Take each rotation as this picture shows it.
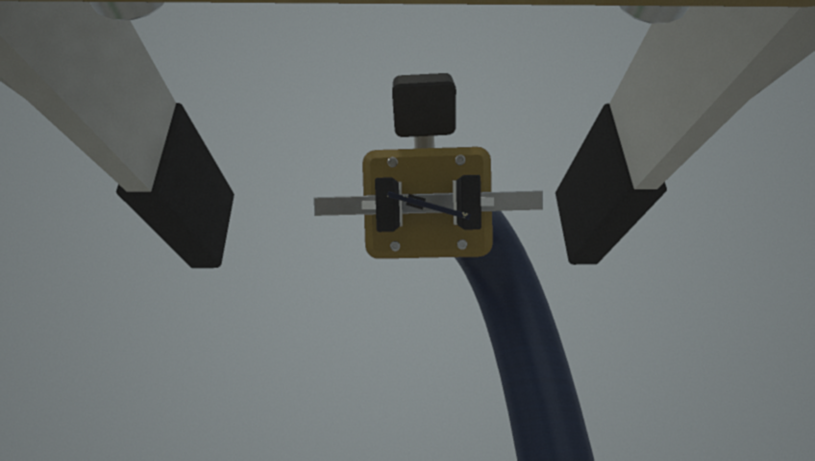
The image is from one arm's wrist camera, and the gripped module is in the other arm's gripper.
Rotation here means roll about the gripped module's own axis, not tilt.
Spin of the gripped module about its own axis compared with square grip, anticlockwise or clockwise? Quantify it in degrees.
Clockwise, 17°

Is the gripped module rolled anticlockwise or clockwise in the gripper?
Clockwise
